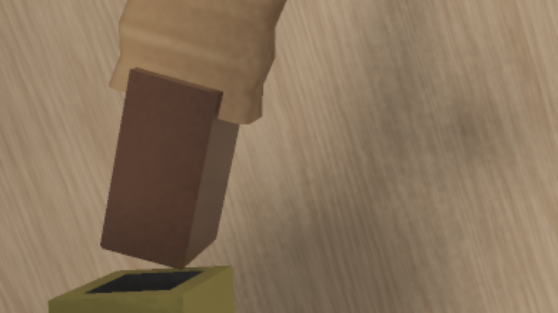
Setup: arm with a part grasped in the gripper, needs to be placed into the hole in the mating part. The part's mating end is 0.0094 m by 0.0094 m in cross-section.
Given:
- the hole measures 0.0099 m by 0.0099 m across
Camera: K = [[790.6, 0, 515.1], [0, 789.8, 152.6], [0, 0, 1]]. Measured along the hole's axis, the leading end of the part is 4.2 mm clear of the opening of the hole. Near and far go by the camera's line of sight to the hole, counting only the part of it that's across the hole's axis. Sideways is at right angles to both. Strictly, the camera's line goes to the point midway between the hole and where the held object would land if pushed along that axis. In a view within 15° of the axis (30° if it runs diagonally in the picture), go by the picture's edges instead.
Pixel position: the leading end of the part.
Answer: (160, 245)
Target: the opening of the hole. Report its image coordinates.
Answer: (147, 281)
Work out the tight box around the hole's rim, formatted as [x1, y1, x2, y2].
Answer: [82, 270, 205, 293]
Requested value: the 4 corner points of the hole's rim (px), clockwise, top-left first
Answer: (82, 293), (126, 274), (205, 270), (170, 289)
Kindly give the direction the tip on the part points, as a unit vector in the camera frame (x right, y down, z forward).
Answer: [-0.28, 0.93, 0.23]
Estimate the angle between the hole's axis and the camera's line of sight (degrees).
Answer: 79
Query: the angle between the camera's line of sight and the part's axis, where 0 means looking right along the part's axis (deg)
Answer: 65
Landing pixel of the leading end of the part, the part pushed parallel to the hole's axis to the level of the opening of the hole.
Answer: (163, 281)
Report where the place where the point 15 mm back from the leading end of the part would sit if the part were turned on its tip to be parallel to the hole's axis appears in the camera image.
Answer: (150, 117)
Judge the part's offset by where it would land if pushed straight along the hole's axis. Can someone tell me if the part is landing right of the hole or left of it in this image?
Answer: It's landing right of it.
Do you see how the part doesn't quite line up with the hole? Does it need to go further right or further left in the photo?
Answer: It needs to go further left.
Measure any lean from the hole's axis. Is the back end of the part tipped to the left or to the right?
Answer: right
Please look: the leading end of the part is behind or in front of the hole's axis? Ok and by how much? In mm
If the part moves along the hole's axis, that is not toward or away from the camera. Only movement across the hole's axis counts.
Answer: 1 mm in front
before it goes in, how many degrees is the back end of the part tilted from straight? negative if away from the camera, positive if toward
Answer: +17°
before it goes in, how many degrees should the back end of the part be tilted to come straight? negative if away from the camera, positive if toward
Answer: -17°
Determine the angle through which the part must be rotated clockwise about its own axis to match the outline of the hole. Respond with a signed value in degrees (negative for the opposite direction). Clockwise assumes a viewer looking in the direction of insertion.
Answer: 0
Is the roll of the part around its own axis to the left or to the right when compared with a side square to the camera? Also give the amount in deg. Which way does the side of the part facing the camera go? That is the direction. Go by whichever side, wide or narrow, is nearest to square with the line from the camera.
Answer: 21° left
